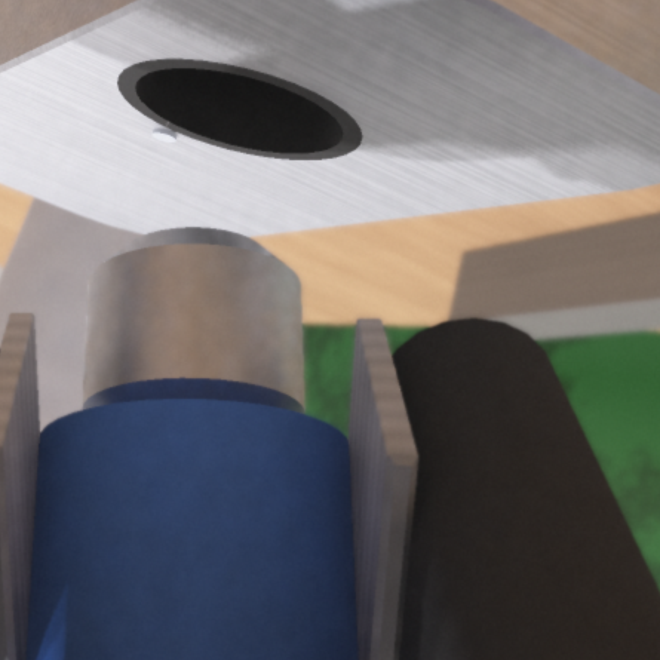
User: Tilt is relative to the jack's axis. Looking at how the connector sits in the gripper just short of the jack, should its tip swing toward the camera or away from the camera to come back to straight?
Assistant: Its tip should swing 12.0° toward the camera.
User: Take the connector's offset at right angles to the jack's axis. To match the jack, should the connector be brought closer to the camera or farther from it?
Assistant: Closer
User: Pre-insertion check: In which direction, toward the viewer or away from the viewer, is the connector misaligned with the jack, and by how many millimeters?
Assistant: Away from the viewer, 2 mm
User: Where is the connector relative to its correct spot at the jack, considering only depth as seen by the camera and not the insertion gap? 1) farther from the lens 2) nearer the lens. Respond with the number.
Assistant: 1
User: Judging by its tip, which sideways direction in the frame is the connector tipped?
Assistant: Left
